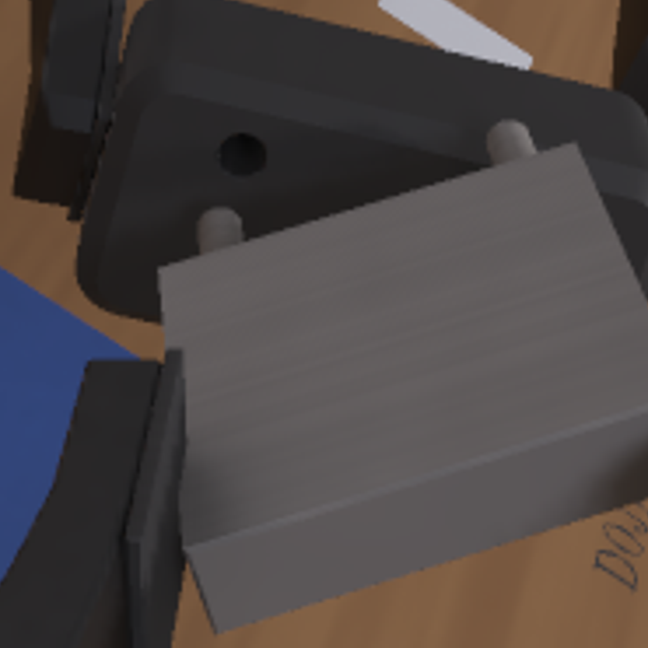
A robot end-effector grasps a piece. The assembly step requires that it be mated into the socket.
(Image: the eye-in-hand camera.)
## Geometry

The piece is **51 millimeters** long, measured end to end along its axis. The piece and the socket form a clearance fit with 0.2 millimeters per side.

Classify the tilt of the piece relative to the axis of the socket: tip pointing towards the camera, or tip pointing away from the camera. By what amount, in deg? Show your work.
Tip at (363, 180)
50 mm back along its center line: (449, 511)
If it were straight, that would be at (386, 501)
The difference has a component of 18.1 px away from the camera
At about 11.27 px/mm, that's 18.1 / 11.27 = 1.6 mm
Its rear end leans asin(1.6 / 50) = 2° that way, so its tip points towards the camera
=> 2° towards

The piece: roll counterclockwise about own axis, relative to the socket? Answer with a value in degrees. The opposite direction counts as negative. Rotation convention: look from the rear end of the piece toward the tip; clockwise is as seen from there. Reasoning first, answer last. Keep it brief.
Across its tip, its midline runs from (198, 230) to (526, 130)
Matched to the socket, that would run from (196, 150) to (523, 209)
So it's rolled about 30° counterclockwise
=> 30

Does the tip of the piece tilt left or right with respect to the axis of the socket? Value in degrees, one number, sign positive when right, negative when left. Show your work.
Tip at (363, 180)
50 mm back along its center line: (449, 511)
If it were straight, that would be at (386, 501)
The difference has a component of 61.9 px right
At about 13.37 px/mm, that's 61.9 / 13.37 = 4.6 mm
Its rear end leans asin(4.6 / 50) = 5° that way, so its tip points left
=> -5

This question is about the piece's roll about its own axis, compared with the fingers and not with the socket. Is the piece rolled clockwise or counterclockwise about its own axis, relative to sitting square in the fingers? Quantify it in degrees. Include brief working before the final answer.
Across its tip, its midline runs from (198, 230) to (526, 130)
Square in the fingers, that would run from (191, 193) to (530, 167)
So it's rolled about 14° counterclockwise
=> 14° counterclockwise

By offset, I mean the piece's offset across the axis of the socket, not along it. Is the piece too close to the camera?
Yes.

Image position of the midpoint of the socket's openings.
(384, 188)

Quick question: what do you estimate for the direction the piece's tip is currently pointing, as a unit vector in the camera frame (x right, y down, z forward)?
[-0.16, -0.35, 0.92]

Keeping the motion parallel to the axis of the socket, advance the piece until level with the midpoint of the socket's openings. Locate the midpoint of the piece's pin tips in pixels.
(362, 164)
